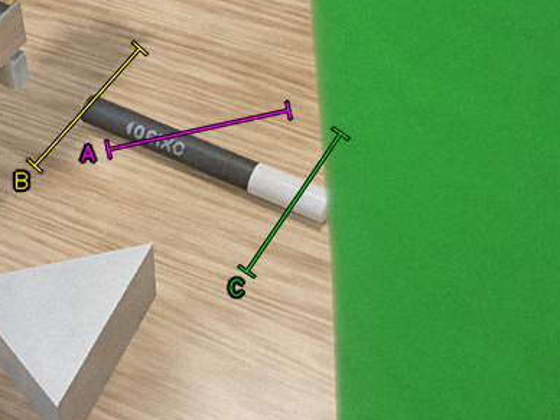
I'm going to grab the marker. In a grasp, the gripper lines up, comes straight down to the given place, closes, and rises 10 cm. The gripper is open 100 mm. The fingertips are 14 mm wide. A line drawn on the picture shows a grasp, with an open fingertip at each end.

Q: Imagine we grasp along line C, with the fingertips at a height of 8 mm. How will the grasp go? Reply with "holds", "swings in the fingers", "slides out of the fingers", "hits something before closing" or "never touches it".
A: holds
